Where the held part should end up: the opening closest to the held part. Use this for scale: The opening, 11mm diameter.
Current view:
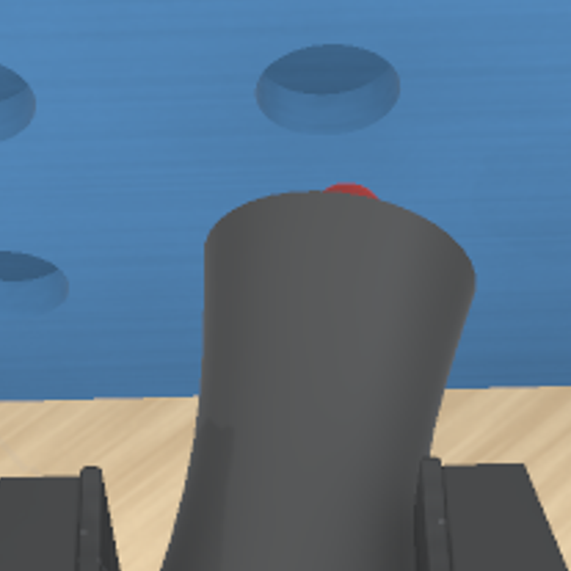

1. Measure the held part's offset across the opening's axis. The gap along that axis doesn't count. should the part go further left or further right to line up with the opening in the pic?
further left
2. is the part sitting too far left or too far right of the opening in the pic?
too far right
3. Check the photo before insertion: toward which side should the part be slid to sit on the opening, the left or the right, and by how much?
The left, 1.2 mm
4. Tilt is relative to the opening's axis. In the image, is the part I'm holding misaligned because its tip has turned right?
Yes
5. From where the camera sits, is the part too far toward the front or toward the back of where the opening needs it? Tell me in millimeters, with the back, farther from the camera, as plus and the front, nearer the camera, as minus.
+2.6 mm
